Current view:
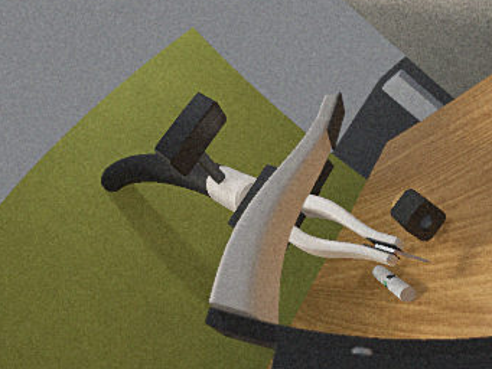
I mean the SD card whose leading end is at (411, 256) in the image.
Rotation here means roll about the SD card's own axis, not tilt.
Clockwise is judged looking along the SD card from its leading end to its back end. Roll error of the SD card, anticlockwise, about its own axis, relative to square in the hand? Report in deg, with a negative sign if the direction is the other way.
9
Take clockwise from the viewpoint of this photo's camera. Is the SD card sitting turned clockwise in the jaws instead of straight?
no
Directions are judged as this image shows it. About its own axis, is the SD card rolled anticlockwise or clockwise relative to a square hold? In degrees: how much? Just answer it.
anticlockwise, 9 degrees
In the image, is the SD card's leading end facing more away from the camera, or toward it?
toward
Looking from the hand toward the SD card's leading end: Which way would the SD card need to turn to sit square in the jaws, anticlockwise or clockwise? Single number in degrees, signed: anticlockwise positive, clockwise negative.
9
